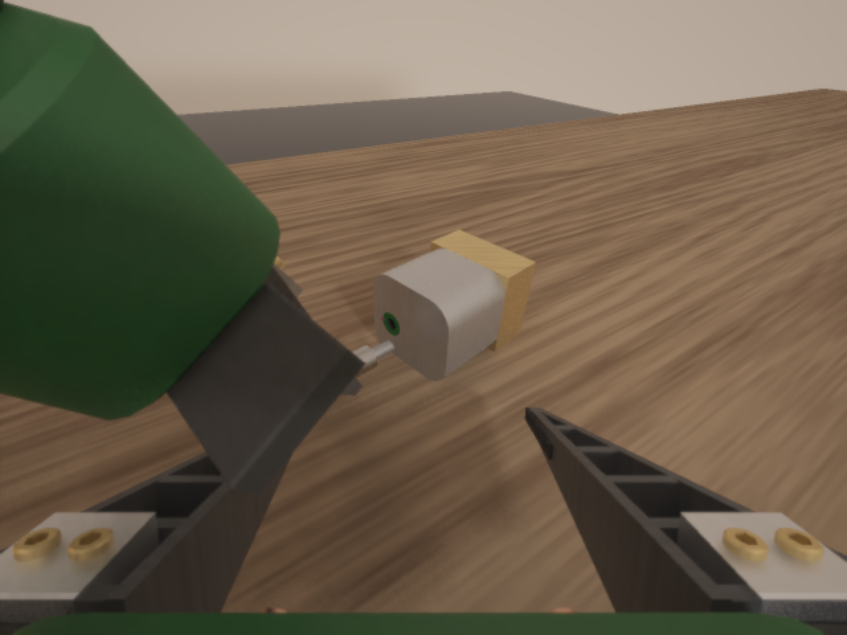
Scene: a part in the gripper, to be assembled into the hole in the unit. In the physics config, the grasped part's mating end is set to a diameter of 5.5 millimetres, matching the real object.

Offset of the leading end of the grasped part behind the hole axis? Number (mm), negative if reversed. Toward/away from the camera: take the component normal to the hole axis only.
-7.4

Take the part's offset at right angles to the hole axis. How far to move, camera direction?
7.4 mm away from the camera.

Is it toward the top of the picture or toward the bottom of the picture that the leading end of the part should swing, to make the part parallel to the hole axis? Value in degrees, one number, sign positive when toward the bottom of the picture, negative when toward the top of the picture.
-2

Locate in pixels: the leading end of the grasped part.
[391, 345]

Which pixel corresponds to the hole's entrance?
[391, 324]

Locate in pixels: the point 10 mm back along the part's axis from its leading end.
[372, 355]

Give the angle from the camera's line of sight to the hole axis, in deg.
58 degrees

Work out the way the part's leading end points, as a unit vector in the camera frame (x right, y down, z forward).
[0.76, -0.39, 0.51]

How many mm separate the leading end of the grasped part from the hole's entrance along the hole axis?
9.7 mm

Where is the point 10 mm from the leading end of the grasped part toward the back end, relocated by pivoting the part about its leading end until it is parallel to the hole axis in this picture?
[373, 355]

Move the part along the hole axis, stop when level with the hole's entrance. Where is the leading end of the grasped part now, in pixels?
[408, 335]
